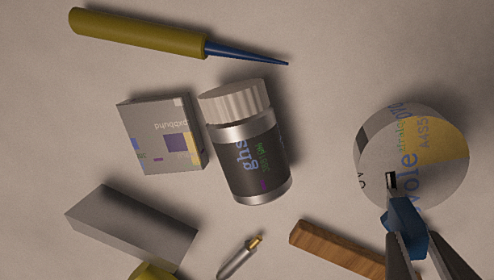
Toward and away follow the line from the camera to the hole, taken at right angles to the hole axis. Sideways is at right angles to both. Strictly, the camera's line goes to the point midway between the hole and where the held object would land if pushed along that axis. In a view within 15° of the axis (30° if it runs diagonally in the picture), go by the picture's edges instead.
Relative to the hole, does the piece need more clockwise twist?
No.
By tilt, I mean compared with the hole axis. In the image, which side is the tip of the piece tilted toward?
Left
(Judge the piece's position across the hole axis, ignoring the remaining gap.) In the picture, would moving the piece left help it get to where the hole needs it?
No
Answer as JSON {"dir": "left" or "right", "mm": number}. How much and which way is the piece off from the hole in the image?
{"dir": "left", "mm": 3}
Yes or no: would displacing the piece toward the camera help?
Yes
